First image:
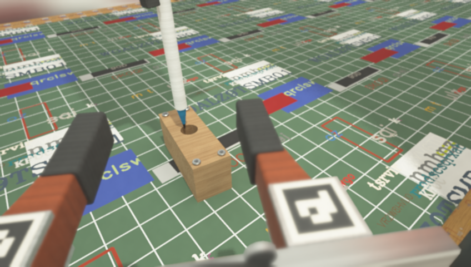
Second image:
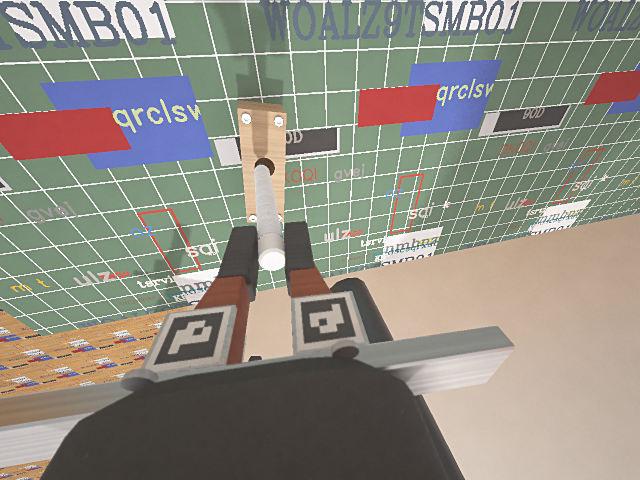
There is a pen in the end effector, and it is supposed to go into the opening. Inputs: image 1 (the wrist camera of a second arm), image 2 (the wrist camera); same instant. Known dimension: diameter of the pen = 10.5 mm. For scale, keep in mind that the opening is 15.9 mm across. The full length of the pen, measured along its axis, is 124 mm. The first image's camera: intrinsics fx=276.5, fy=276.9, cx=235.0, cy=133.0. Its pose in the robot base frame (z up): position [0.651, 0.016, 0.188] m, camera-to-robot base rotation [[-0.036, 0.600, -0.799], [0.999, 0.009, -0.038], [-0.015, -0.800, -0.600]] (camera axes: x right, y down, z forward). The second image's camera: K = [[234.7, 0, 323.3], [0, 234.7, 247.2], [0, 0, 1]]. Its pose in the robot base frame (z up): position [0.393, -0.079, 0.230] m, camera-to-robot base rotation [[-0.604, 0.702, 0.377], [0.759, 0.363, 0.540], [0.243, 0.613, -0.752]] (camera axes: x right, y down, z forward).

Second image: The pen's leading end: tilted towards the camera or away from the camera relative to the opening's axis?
Away

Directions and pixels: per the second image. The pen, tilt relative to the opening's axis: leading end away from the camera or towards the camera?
Away

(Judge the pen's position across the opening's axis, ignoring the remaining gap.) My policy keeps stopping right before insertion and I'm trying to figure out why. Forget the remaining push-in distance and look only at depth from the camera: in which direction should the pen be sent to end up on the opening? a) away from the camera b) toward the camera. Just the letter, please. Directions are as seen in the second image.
a

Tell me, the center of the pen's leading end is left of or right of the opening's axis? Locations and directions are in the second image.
Left

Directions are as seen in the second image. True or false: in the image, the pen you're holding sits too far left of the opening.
True
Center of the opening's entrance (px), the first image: (189, 129)
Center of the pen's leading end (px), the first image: (184, 128)
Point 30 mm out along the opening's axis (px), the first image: (185, 101)
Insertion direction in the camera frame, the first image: [0.02, 0.80, 0.60]
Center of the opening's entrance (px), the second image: (264, 167)
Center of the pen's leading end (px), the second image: (260, 163)
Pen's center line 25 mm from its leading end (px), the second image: (262, 173)
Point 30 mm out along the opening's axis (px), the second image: (267, 183)
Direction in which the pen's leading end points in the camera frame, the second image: [-0.25, -0.57, 0.78]
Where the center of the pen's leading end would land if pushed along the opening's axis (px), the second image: (260, 163)
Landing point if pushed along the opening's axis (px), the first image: (184, 128)

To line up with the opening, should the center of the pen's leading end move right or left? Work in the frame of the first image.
Right
